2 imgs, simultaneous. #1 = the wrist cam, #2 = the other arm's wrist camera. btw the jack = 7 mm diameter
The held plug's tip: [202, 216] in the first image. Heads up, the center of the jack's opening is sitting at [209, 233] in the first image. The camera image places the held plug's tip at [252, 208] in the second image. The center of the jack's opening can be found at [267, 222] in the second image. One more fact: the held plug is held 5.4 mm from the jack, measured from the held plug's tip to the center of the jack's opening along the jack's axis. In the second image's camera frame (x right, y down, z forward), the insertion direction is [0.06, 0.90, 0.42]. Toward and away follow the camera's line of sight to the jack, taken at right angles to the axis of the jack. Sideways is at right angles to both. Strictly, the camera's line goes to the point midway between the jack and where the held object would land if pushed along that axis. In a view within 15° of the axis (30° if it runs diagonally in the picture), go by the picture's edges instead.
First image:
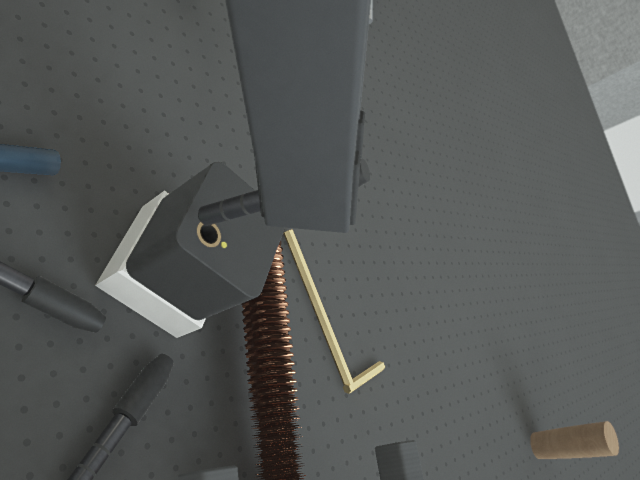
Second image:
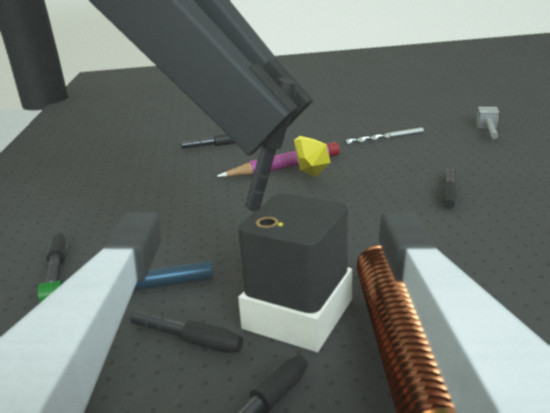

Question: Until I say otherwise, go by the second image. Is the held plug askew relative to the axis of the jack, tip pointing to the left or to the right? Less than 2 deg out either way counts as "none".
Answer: left
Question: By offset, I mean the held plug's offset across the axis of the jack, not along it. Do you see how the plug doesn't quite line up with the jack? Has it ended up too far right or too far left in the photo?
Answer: It's ended up too far left.
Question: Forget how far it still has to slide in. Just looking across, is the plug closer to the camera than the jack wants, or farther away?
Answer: farther away
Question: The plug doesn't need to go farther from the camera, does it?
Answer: No, it doesn't.
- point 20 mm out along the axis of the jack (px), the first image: [246, 211]
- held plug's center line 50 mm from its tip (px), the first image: [346, 175]
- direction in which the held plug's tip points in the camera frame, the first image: [-0.88, 0.21, 0.41]
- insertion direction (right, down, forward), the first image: [-0.70, 0.32, 0.64]
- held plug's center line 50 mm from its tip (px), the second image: [282, 95]
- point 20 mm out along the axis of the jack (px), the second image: [264, 178]
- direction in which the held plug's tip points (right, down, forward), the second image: [-0.25, 0.85, 0.46]
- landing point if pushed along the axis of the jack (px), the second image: [253, 219]
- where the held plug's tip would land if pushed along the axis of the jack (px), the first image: [192, 222]
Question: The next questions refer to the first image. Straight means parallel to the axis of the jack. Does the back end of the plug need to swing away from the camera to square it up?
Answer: No
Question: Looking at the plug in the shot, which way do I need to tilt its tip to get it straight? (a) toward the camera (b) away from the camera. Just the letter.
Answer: b
